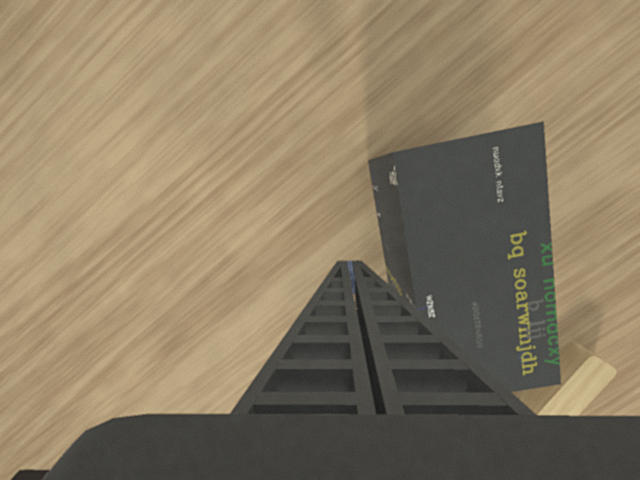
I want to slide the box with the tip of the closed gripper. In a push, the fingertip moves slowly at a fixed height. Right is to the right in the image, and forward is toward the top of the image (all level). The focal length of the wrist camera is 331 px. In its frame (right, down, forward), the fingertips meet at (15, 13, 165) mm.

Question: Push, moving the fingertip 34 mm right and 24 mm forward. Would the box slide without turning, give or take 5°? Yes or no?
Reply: No

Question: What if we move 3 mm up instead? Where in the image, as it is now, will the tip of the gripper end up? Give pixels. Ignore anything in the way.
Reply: (349, 268)

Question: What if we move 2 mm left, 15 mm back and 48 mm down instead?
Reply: (340, 268)
